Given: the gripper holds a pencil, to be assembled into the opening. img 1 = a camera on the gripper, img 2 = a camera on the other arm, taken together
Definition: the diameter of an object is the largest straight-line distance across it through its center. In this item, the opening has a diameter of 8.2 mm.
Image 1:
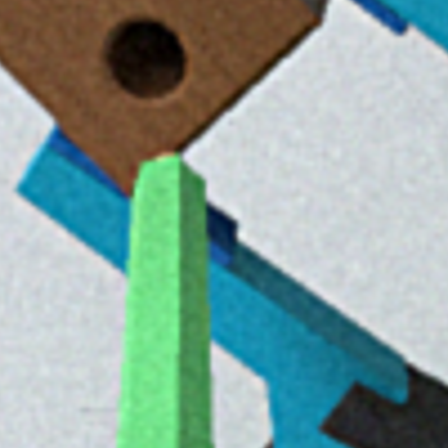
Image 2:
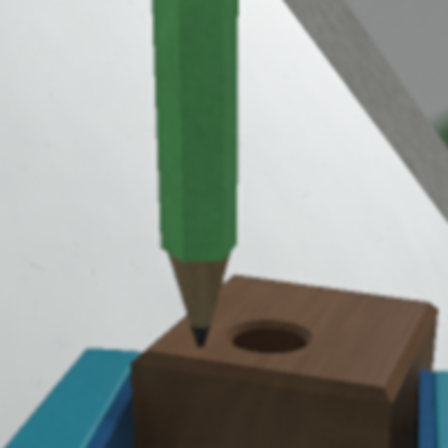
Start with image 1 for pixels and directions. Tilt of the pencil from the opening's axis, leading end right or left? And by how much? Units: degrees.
6 degrees left

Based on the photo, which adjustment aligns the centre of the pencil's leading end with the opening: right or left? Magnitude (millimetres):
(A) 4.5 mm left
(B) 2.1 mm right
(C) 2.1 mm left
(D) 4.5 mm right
C

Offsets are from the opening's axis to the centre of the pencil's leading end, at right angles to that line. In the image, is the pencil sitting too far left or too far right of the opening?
Right

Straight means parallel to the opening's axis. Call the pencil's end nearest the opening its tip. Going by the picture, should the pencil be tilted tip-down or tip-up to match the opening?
tip-down

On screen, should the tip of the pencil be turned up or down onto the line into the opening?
down

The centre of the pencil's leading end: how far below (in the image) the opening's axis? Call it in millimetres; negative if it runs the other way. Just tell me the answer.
9.2

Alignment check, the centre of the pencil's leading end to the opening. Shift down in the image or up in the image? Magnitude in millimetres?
9.2 mm up
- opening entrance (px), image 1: (146,61)
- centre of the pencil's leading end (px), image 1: (169,153)
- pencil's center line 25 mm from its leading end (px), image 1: (168,237)
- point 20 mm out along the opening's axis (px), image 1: (118,106)
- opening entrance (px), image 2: (269,336)
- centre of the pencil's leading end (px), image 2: (200,346)
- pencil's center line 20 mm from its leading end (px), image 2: (198,160)
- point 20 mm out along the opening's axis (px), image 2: (274,155)
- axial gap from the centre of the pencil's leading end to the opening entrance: 1.3 mm
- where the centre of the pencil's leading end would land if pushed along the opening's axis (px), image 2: (200,358)
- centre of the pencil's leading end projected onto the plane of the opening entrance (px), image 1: (171,150)

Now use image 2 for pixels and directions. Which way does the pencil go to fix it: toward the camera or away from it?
Away from the camera, 6.2 mm.
